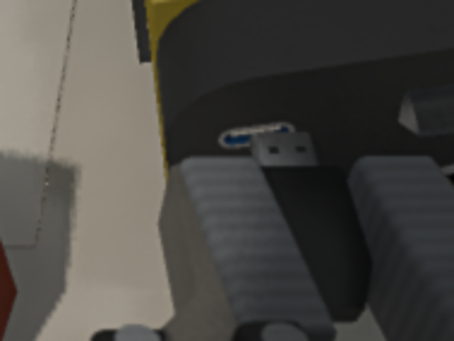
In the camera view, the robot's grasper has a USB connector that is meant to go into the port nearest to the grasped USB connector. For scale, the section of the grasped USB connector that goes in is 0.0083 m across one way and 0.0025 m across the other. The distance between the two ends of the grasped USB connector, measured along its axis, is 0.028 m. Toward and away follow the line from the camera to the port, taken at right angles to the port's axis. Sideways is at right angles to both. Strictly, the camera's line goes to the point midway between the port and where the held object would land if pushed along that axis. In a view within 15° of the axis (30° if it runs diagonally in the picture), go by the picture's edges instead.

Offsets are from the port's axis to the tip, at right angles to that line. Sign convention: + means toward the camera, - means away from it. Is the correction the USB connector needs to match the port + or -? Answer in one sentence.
The correction is -.
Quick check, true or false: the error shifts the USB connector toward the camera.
True
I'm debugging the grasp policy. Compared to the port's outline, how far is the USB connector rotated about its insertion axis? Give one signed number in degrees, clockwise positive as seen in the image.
16°
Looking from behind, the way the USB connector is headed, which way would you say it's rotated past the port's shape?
Clockwise.
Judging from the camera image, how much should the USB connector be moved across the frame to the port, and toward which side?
2.9 mm toward the left
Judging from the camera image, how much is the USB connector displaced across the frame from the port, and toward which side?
2.9 mm toward the right
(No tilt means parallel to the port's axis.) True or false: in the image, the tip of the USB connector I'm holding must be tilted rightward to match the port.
True
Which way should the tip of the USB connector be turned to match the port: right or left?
Right
